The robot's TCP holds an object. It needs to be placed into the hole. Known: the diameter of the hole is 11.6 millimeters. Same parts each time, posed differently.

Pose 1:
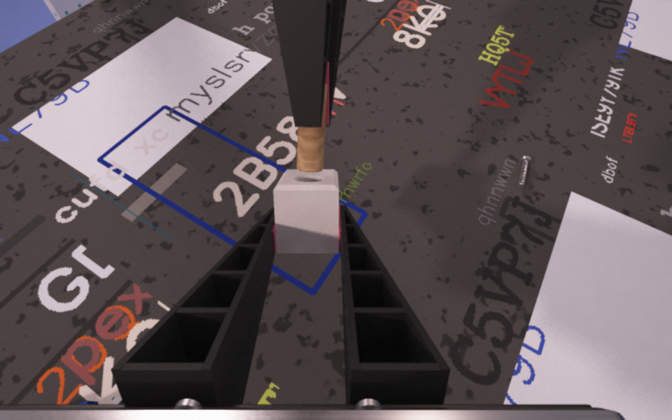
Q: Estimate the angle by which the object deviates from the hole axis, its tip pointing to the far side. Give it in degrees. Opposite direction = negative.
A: -1

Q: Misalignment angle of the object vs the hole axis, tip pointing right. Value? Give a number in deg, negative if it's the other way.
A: -3

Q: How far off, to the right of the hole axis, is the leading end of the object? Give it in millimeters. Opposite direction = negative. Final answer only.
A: 0

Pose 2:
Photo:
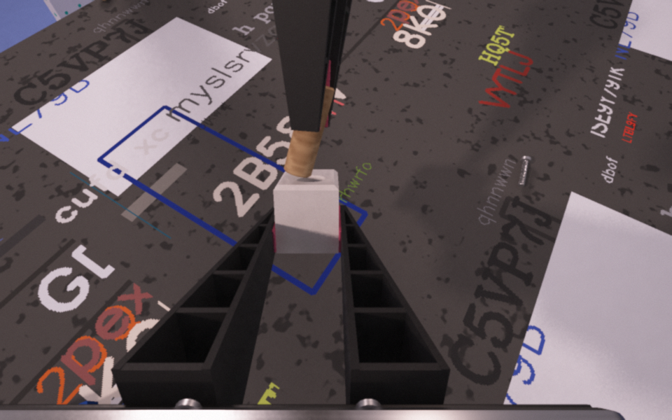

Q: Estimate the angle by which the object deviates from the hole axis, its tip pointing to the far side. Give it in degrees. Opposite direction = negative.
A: 4

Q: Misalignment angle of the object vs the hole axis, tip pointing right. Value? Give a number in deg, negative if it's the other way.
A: -16

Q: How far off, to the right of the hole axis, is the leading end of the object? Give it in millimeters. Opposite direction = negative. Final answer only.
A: -5

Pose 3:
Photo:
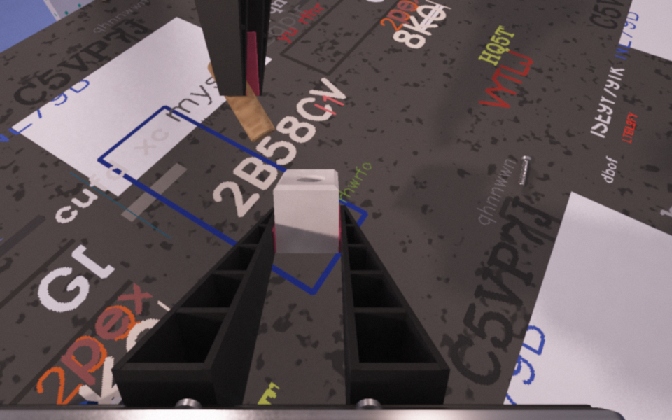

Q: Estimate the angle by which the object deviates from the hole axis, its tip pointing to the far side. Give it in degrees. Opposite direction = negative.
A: -13

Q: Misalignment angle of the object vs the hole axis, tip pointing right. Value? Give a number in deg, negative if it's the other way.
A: 29

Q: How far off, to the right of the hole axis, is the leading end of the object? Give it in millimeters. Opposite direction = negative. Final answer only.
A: -19

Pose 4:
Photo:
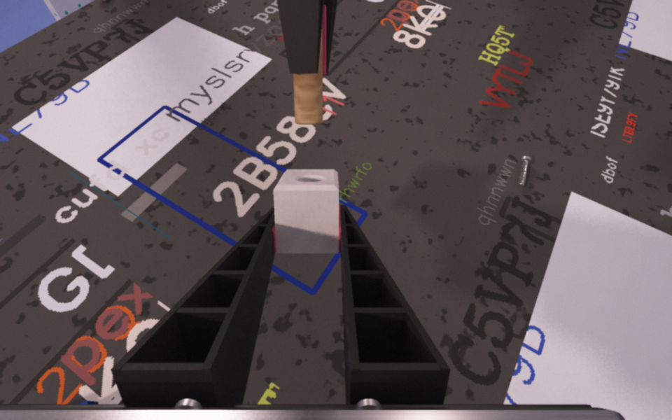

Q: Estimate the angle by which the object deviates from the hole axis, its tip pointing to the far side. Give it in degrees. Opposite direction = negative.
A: 0

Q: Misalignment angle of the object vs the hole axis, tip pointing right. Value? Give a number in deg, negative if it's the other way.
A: 0

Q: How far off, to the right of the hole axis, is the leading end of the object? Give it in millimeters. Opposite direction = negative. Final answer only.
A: 0

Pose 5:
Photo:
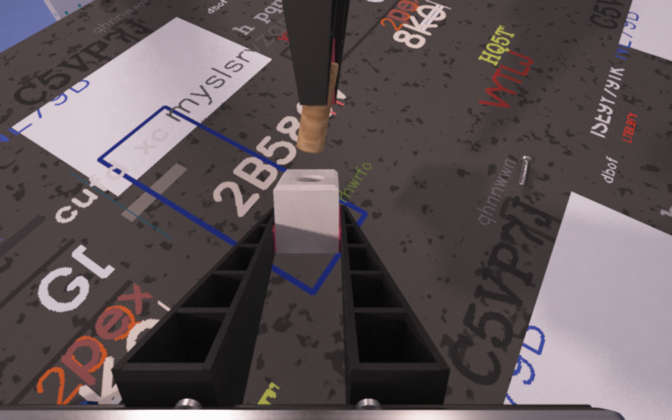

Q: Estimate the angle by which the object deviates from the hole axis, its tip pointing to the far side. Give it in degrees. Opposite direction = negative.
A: 5

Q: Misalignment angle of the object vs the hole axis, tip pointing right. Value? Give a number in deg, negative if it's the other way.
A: -10

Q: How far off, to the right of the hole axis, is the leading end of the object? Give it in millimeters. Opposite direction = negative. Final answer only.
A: 0

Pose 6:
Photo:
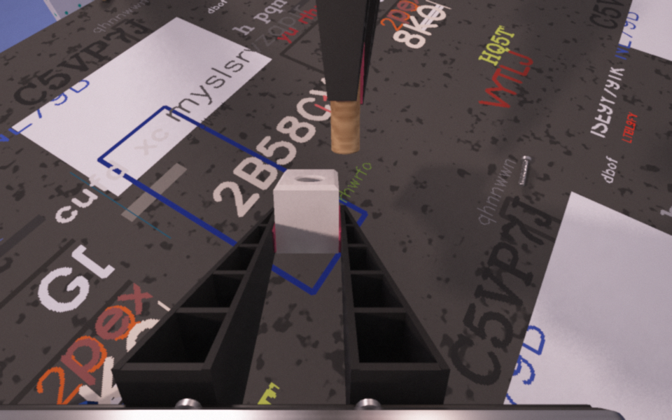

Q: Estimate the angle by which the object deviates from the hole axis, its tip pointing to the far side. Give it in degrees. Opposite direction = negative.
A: 6

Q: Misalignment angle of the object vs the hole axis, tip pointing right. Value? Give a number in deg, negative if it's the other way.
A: 1

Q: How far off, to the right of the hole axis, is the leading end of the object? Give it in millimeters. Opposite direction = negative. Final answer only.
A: 15

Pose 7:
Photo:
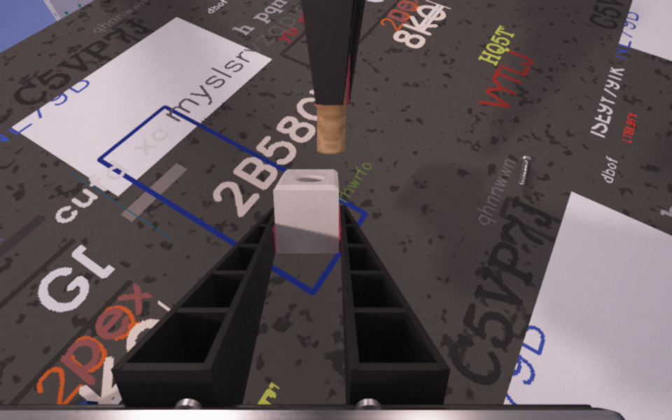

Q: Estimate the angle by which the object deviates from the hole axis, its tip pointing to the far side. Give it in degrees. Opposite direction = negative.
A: 0

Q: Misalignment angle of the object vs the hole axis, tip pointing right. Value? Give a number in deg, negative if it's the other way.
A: -1

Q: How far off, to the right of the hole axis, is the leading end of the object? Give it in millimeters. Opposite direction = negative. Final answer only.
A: 9

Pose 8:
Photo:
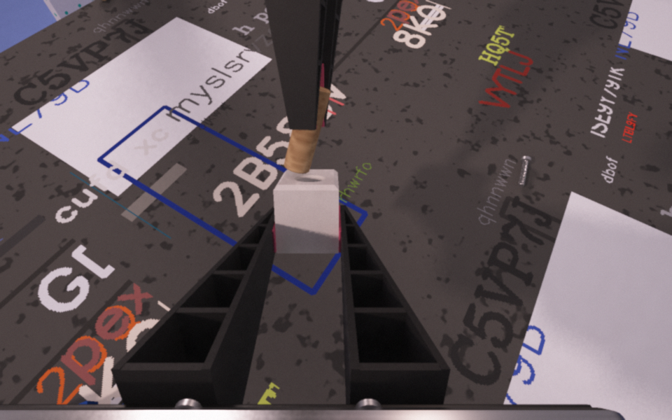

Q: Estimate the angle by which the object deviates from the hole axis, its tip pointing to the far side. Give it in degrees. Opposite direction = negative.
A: 8

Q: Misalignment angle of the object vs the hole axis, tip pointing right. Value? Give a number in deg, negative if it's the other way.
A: -16

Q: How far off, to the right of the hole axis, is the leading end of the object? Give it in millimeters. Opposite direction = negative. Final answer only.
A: -6
